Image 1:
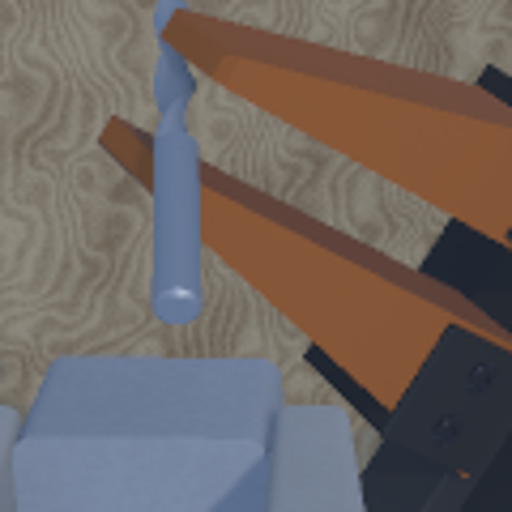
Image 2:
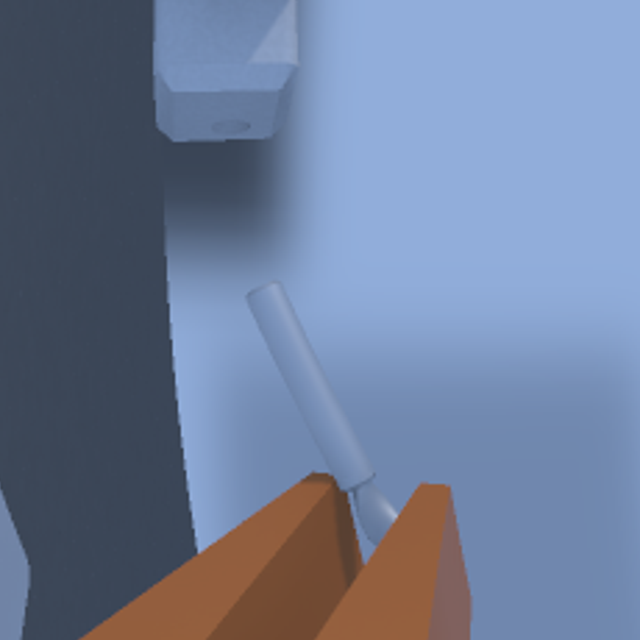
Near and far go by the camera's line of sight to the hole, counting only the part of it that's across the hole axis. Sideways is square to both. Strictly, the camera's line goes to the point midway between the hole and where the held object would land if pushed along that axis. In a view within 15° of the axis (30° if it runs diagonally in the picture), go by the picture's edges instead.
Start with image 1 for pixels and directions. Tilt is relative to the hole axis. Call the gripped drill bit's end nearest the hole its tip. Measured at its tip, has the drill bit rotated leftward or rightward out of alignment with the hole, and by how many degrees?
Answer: Rightward, 12°
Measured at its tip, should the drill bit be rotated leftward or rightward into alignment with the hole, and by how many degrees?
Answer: Leftward, 12°
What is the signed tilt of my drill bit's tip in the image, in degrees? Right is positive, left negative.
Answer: 12°
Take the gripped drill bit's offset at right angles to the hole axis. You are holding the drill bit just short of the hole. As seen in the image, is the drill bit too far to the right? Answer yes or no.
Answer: Yes
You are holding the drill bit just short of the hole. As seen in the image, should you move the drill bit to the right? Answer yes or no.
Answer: No
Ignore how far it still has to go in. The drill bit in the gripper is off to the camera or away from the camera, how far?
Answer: To the camera, 3 mm.
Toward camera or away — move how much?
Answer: 3 mm away from the camera.
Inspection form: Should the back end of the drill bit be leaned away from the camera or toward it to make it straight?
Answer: The back end should be leaned 17° away from the camera.
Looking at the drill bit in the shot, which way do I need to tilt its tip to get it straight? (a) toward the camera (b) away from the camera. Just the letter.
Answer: a
